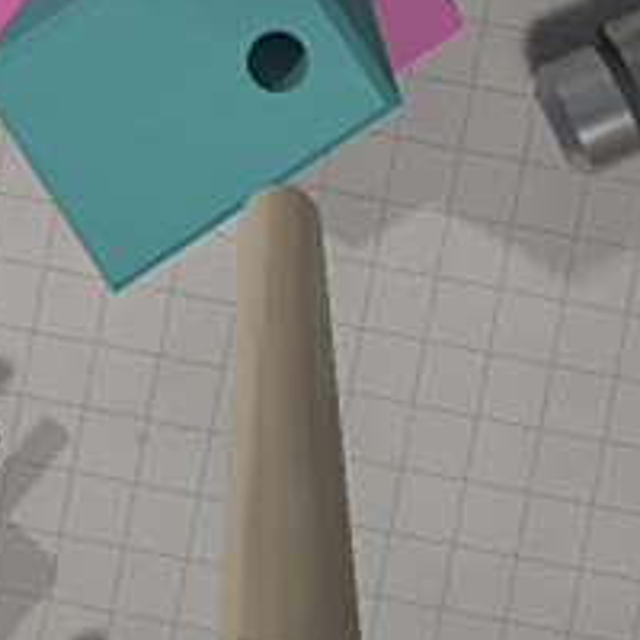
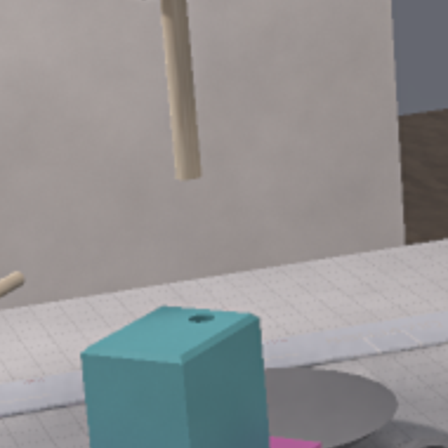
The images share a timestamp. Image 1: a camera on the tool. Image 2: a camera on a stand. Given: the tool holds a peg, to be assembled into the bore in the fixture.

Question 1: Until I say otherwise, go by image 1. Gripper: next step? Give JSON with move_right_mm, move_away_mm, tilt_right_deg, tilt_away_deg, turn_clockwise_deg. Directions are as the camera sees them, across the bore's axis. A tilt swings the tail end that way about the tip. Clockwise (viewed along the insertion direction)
{"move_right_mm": 0.0, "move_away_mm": 0.0, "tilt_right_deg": 0, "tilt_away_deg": 0, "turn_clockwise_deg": 0}
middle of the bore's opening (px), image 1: [277, 61]
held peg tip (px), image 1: [280, 225]
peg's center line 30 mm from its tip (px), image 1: [286, 536]
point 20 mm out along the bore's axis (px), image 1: [279, 140]
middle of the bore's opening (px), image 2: [201, 318]
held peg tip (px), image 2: [188, 176]
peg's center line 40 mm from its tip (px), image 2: [174, 8]
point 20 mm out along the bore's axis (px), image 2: [194, 238]
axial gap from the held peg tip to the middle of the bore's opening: 35.1 mm
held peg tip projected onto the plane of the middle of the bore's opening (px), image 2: [201, 318]
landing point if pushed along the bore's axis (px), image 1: [277, 61]
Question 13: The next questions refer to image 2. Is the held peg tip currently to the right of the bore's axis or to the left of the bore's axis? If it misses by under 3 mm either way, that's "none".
none
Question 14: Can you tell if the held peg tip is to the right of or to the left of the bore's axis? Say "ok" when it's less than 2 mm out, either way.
ok
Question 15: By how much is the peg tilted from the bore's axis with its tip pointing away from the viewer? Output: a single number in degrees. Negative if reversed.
0
